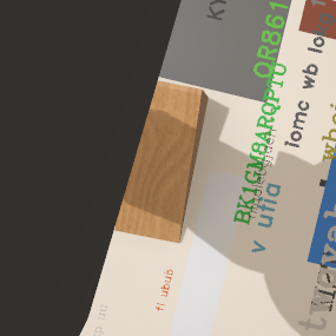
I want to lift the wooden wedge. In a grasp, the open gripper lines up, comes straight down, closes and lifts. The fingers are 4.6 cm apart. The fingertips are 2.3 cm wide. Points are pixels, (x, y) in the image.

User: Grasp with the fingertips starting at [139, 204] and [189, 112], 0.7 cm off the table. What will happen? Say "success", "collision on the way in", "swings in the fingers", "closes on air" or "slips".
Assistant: collision on the way in
